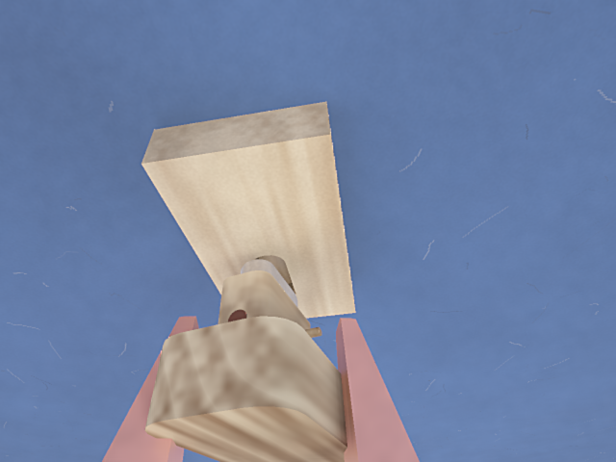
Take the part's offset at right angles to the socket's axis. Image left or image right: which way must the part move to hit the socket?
Image right
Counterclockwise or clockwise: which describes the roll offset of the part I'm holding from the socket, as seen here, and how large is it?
Counterclockwise, 11°.
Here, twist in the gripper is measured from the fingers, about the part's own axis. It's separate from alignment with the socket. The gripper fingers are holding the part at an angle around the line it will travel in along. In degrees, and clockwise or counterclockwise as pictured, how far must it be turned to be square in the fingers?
25 degrees, clockwise
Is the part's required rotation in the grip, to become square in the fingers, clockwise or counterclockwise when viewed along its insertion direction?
Clockwise
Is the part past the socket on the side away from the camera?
No
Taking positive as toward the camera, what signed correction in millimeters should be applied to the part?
-5.3 mm
